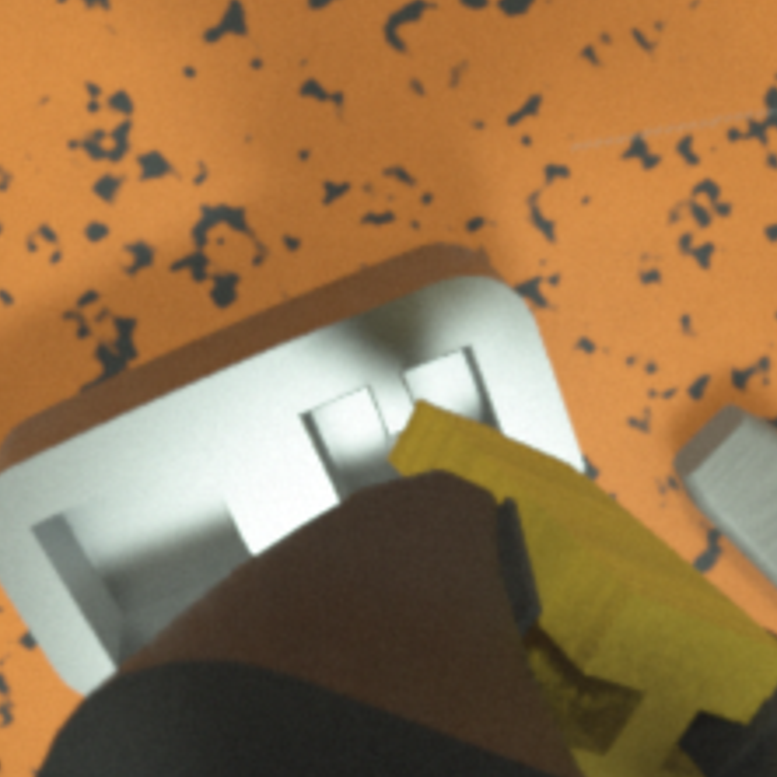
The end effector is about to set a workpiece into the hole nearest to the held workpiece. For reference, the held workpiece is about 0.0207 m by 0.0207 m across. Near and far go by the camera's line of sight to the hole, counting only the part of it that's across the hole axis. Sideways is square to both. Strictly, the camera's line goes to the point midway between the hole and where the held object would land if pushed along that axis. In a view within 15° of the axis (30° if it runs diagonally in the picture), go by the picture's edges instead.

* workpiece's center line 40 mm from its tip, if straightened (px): (538, 736)
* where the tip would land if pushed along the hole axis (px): (416, 426)
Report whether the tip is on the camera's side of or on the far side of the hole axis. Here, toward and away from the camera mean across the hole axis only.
camera's side
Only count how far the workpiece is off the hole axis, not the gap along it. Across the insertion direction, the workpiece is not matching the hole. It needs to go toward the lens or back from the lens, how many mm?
Back from the lens, 4.0 mm.
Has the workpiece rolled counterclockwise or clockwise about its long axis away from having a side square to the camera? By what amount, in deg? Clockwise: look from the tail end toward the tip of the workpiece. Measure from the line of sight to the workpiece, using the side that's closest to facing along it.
counterclockwise, 22°
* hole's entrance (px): (416, 457)
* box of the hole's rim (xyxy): [310, 350, 518, 558]
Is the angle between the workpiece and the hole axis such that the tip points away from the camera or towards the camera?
towards
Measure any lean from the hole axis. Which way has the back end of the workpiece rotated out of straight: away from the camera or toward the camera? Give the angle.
Away from the camera, 7°
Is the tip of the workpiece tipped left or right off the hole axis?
left
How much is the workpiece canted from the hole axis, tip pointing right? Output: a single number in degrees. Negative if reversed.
-13
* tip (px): (451, 514)
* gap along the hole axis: 25.9 mm
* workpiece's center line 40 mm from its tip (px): (651, 730)
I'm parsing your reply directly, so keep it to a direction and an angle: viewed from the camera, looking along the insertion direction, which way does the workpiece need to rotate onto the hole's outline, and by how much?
clockwise 40°
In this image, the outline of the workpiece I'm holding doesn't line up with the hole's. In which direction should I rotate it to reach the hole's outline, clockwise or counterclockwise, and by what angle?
Clockwise, 40°.
